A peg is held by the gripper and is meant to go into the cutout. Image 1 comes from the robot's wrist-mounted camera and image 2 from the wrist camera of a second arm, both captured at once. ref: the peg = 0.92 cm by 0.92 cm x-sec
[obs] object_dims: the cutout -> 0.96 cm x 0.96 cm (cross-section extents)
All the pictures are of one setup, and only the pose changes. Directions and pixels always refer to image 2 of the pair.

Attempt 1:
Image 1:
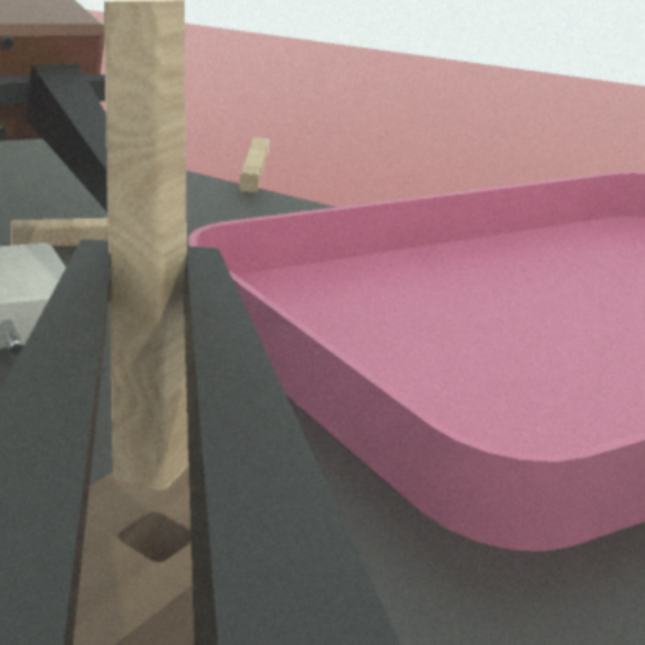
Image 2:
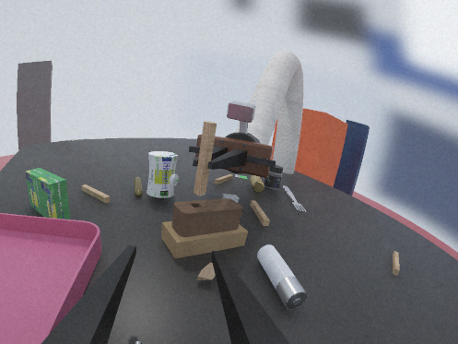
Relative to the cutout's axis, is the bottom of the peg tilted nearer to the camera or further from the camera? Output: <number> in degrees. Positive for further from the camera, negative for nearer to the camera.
5.4

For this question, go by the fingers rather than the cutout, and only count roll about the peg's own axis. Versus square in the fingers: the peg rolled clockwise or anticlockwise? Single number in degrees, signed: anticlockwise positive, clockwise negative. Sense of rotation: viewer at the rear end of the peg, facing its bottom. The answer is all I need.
-27.1

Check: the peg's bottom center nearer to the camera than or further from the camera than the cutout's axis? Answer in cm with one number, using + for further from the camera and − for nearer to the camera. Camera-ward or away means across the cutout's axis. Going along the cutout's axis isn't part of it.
0.1

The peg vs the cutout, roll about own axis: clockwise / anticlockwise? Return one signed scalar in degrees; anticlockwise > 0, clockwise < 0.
14.9
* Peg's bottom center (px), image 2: (199, 193)

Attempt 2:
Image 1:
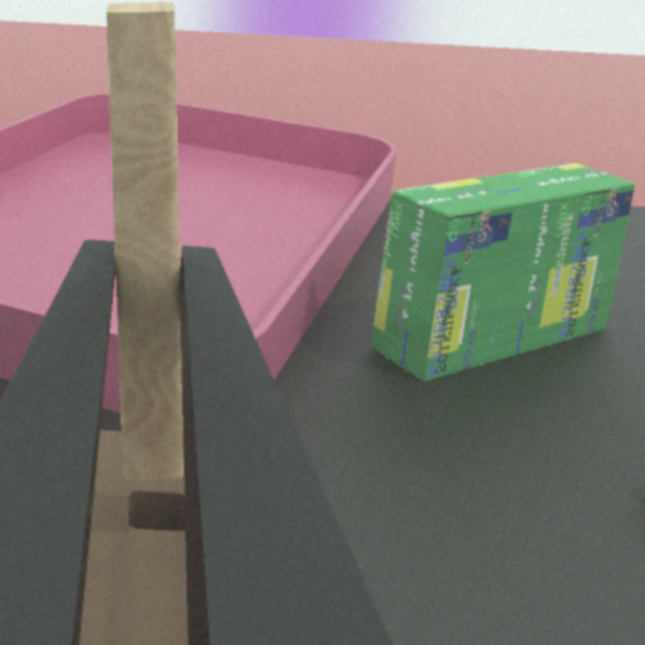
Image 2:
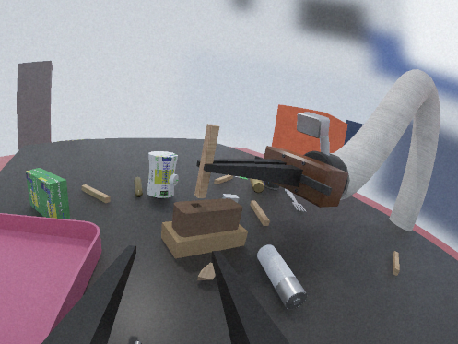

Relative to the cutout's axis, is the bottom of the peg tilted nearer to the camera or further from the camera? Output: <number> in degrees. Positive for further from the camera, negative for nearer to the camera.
4.4

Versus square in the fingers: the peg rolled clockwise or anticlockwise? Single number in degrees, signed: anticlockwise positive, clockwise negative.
0.0

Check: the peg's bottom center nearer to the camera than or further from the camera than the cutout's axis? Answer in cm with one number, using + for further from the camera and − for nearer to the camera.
0.0

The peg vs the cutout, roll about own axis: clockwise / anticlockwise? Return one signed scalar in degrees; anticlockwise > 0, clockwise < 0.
0.0
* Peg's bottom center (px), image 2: (200, 196)

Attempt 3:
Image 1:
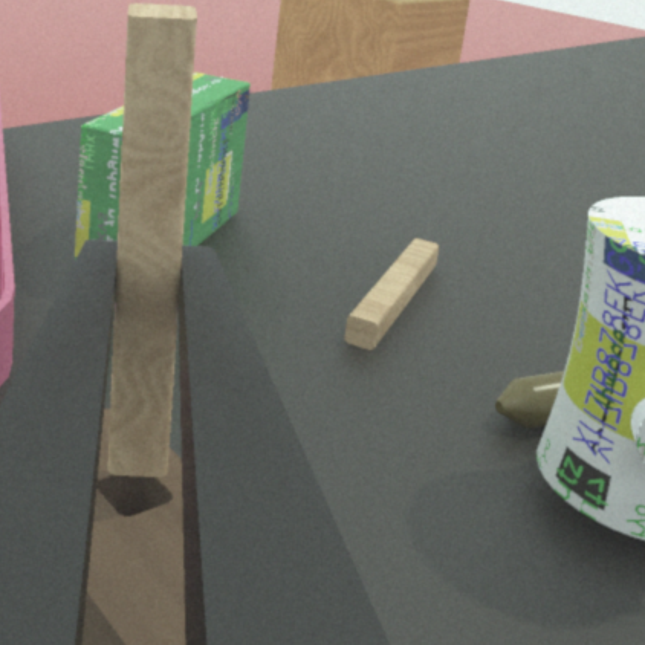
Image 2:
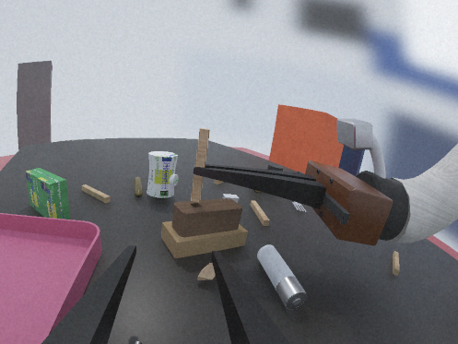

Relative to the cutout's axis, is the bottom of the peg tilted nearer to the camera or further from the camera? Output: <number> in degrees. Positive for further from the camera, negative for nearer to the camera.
1.0

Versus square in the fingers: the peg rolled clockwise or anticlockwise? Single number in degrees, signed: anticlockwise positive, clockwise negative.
0.0

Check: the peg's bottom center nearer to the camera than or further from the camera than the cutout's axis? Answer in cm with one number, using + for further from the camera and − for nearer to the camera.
0.0

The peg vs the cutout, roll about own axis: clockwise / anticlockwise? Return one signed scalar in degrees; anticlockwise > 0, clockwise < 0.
-33.0
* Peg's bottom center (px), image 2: (195, 200)

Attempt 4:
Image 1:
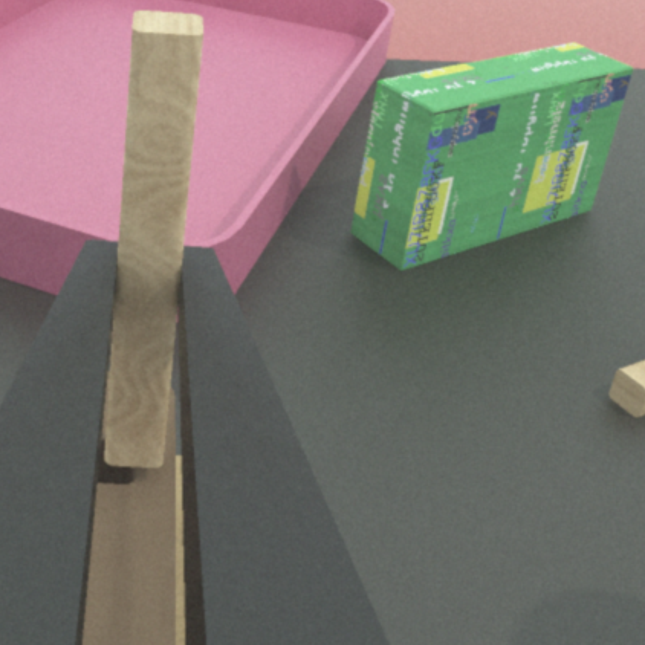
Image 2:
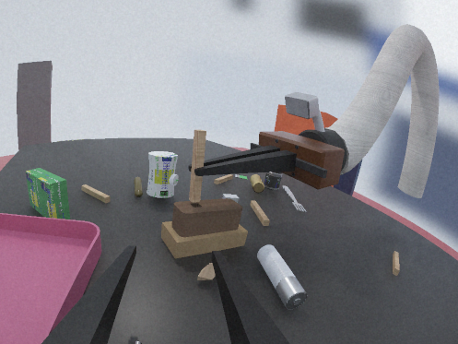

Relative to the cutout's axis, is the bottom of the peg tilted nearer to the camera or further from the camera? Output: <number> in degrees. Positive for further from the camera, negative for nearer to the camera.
0.9

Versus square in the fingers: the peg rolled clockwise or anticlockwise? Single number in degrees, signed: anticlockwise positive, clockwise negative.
0.0

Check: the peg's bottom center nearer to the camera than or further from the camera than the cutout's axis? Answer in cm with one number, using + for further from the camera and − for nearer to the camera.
0.4

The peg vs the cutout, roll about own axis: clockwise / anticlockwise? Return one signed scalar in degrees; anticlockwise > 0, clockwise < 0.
0.0
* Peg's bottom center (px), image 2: (194, 200)

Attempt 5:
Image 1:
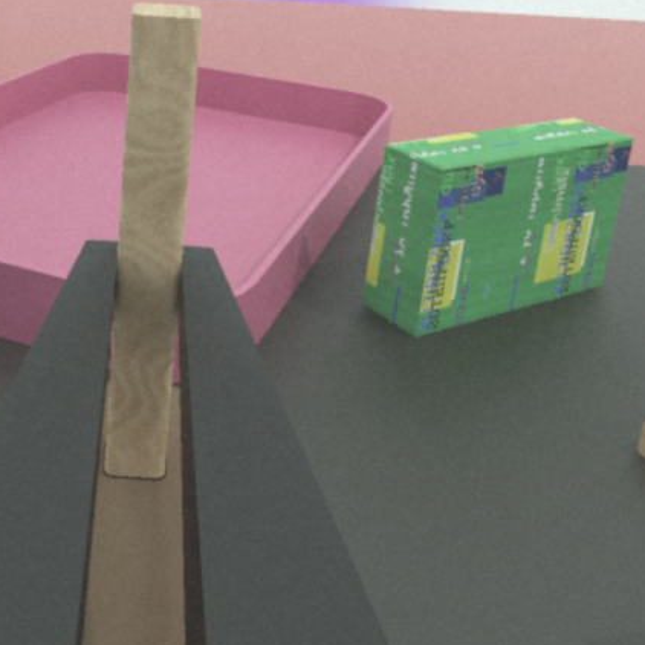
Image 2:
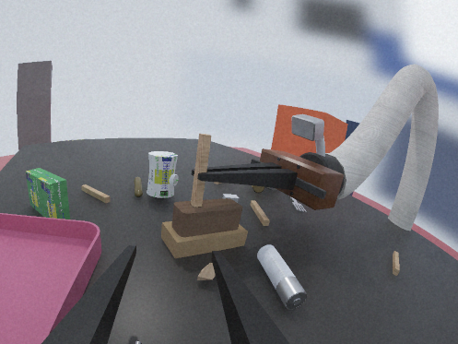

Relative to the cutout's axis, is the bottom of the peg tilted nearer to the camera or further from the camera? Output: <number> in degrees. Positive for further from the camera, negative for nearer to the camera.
0.0

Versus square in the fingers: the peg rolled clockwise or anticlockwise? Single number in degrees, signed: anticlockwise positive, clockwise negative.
0.0

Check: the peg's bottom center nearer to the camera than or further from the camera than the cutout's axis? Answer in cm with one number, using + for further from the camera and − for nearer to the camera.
0.0

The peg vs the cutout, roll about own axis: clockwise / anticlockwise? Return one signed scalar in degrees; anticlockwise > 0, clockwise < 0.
0.0
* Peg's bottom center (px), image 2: (196, 204)
